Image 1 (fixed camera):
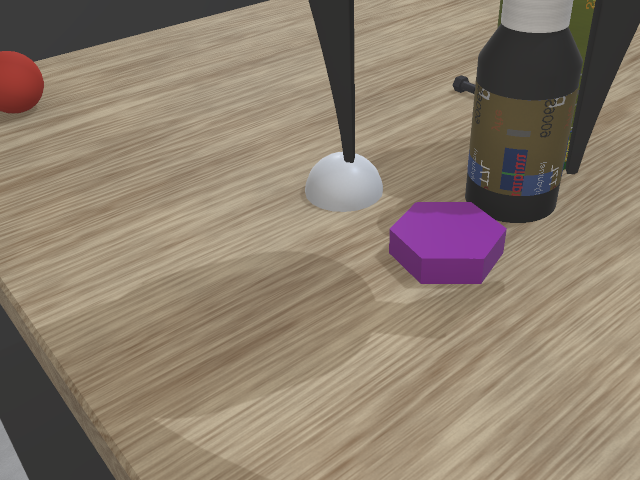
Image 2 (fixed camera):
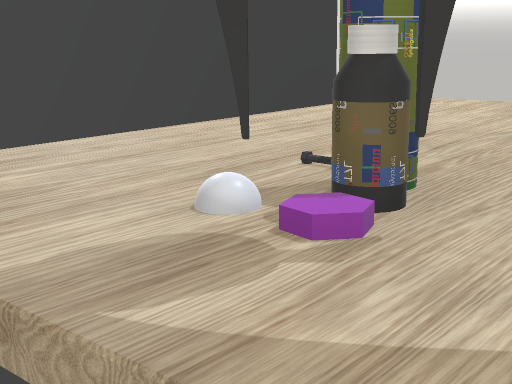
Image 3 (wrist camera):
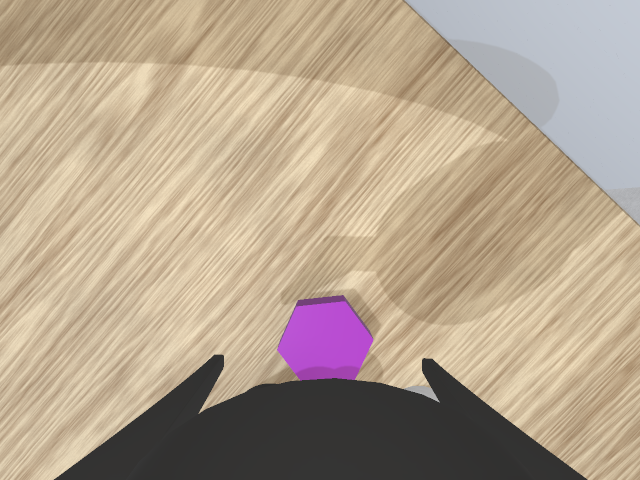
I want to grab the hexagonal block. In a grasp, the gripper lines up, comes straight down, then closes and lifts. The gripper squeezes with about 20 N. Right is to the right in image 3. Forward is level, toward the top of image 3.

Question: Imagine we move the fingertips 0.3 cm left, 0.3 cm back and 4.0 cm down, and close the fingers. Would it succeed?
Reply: Yes

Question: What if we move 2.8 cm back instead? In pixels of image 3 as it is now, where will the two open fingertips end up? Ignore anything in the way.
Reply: [225, 423] and [420, 427]

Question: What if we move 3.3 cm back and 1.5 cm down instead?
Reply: [234, 415] and [410, 418]
